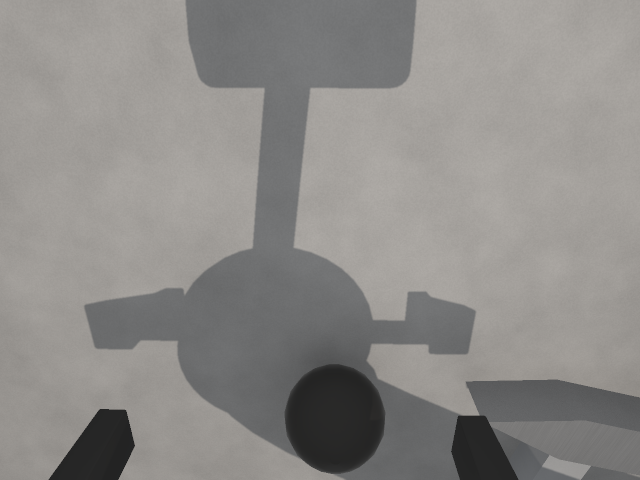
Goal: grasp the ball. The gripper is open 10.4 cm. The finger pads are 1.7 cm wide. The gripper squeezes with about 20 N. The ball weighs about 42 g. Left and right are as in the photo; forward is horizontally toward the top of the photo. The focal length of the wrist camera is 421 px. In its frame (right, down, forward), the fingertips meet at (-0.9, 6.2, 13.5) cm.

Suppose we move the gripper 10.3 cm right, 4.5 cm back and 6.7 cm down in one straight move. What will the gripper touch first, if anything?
The ball
